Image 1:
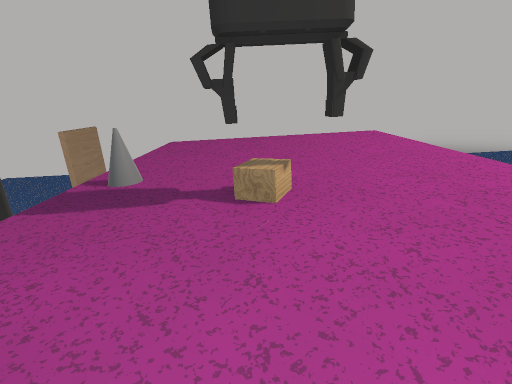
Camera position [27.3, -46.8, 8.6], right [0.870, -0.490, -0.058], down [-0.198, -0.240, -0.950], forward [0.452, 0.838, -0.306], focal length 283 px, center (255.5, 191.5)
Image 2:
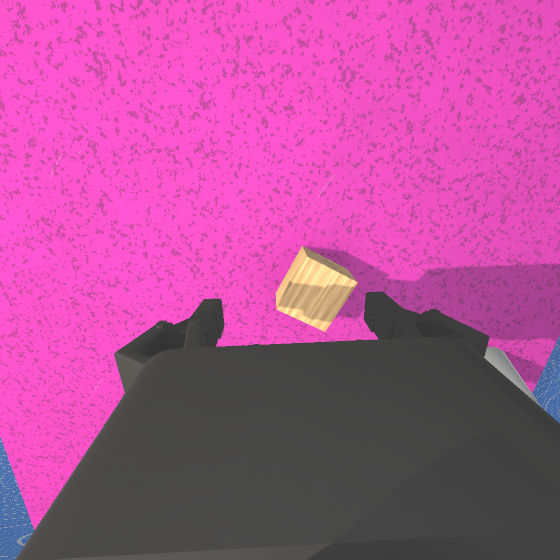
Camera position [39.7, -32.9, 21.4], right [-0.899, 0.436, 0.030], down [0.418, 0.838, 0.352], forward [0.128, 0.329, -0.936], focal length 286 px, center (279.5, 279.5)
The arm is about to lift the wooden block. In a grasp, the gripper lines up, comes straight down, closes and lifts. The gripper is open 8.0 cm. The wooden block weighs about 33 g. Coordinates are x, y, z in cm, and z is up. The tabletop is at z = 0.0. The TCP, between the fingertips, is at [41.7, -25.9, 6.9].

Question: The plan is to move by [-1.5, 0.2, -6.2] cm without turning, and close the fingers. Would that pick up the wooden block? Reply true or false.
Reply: true
